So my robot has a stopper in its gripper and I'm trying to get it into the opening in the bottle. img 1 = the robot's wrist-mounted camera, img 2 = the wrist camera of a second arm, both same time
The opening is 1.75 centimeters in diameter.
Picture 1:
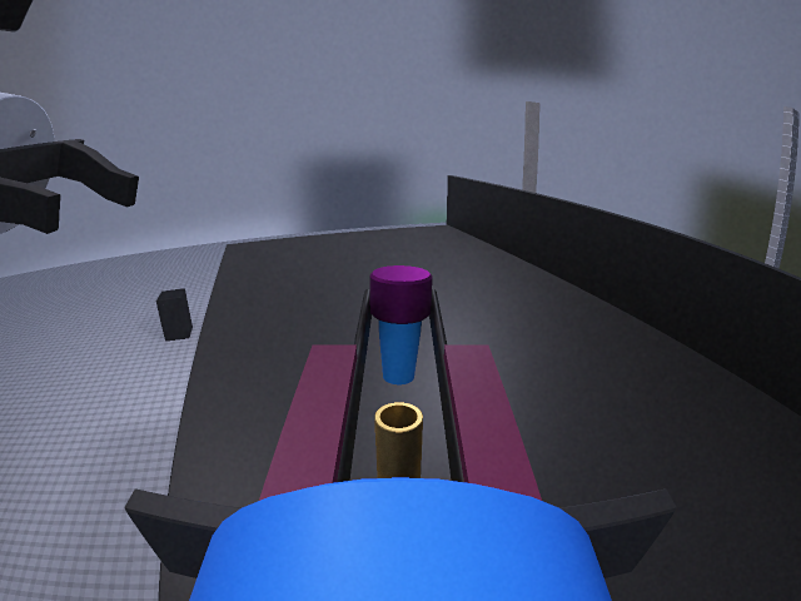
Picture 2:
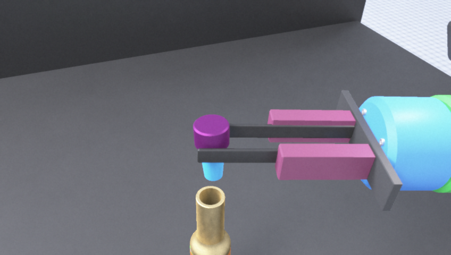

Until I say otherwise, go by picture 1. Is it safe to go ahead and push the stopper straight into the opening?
No. Swing the stopper's top 2° to the near side, pivoting on its lower end. Shift the stopper 0.0022 m to the far side. Then push it straight in.
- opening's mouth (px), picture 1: (398, 416)
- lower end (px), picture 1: (398, 376)
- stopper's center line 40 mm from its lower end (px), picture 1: (400, 287)
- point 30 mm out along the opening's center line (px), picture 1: (398, 360)
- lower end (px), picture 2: (213, 174)
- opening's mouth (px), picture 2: (210, 196)
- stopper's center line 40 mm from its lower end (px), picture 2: (211, 130)
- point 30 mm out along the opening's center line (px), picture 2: (210, 167)
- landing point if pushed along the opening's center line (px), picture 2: (213, 196)
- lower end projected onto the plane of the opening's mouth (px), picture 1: (398, 419)
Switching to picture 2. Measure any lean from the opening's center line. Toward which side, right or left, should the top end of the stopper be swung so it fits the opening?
right
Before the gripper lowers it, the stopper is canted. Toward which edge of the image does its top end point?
Left
